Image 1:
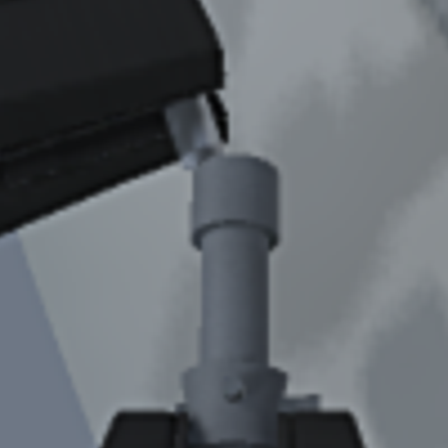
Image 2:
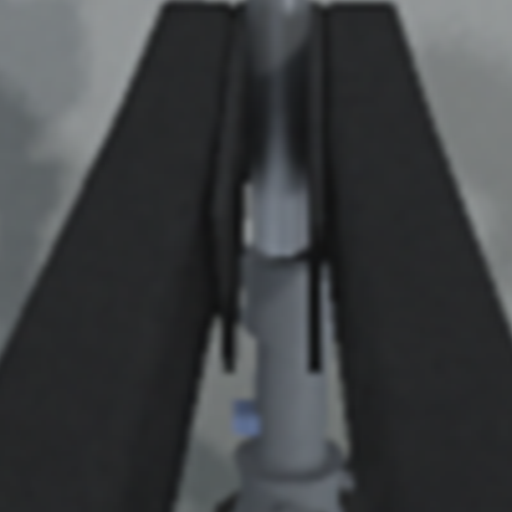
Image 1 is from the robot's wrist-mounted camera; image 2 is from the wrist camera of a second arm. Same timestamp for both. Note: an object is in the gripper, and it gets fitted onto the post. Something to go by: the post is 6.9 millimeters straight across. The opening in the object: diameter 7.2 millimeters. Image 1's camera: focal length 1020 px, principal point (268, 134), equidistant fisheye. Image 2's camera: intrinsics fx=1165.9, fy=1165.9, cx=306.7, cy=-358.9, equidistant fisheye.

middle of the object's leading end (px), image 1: (235, 174)
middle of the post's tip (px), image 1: (206, 166)
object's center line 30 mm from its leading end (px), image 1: (234, 369)
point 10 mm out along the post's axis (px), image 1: (225, 222)
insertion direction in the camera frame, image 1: [-0.31, -0.80, 0.52]
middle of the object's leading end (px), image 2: (294, 250)
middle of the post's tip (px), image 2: (280, 246)
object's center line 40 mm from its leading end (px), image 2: (288, 506)
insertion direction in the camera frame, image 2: [0.00, -0.98, -0.19]
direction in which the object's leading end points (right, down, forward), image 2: [0.03, -0.99, 0.12]
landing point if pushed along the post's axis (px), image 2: (294, 228)
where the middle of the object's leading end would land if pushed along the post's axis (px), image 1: (228, 154)

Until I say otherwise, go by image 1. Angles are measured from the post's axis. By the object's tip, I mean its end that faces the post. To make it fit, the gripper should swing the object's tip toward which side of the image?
Left

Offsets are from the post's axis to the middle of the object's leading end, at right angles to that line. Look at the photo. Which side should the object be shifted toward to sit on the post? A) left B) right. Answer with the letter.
A

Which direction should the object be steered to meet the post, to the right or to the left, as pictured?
It should be steered to the left.

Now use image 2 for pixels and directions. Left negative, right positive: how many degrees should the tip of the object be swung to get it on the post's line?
-2°

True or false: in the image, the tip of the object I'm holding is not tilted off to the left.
True
